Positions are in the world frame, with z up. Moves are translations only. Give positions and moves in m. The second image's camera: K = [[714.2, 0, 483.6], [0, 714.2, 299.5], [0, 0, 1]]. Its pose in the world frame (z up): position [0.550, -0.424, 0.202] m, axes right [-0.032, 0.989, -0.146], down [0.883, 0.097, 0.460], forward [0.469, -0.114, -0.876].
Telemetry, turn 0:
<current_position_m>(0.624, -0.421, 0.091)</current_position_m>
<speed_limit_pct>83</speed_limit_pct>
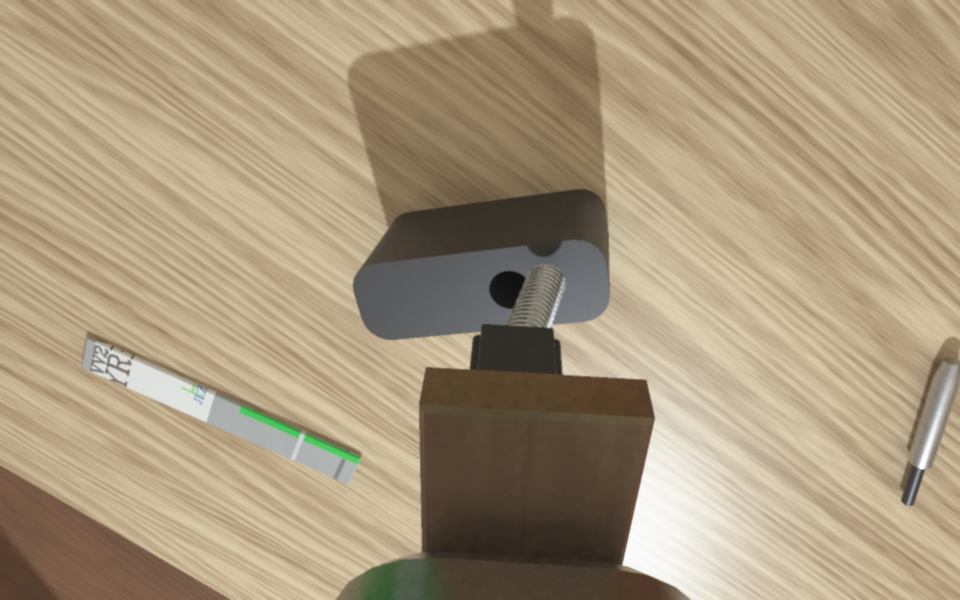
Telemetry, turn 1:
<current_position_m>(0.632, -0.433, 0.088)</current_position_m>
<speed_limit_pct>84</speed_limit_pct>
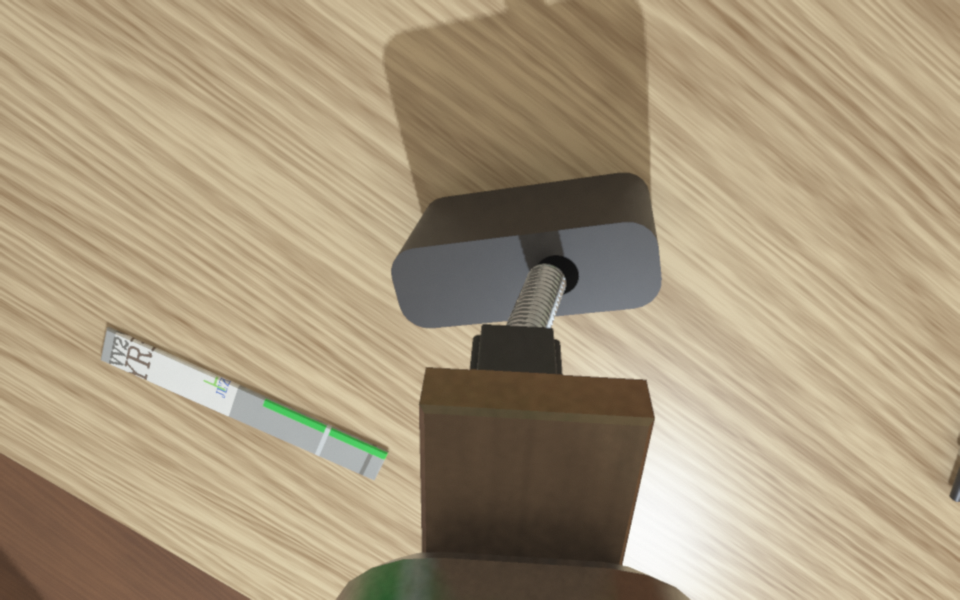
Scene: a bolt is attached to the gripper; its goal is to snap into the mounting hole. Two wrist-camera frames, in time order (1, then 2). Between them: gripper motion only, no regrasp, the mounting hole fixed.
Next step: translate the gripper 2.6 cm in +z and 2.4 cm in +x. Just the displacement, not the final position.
(0.024, 0.000, 0.026)
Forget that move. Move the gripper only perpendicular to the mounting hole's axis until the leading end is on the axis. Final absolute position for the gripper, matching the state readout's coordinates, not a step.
(0.632, -0.431, 0.088)
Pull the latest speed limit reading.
84%
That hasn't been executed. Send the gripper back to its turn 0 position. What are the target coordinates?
(0.624, -0.421, 0.091)
